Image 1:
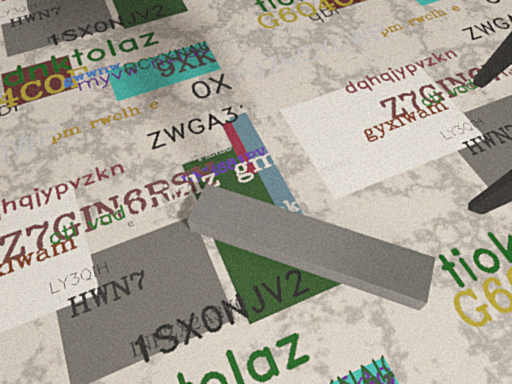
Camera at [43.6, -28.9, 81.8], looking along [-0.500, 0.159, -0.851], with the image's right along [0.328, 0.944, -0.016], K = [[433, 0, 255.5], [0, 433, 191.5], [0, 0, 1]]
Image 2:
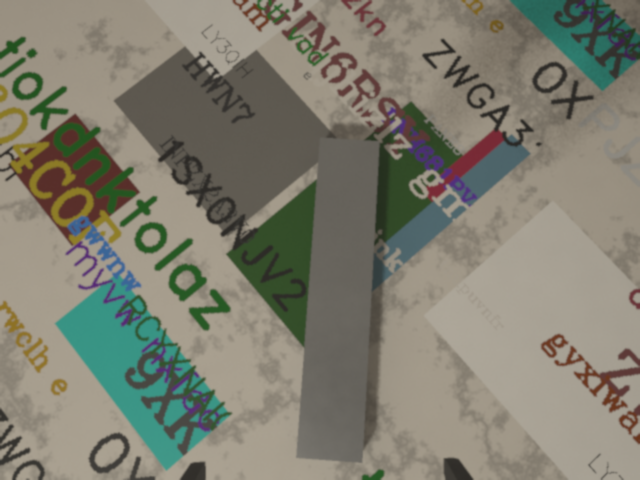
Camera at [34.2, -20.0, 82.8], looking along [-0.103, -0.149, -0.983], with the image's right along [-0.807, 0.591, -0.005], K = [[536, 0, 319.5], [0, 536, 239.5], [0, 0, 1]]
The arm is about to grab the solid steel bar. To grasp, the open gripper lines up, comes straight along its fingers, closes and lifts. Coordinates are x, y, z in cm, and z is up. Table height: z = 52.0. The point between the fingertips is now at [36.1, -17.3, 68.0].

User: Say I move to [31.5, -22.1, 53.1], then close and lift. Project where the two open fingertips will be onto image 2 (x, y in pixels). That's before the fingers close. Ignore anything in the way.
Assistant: [283, 278] and [395, 276]

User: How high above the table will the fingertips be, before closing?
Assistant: 1.1 cm

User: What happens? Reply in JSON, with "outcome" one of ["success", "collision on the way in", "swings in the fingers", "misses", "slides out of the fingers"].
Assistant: {"outcome": "success"}

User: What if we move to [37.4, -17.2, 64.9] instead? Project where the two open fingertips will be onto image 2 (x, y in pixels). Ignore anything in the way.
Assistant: [195, 474] and [391, 471]

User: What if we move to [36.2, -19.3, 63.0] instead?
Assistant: [202, 387] and [375, 384]
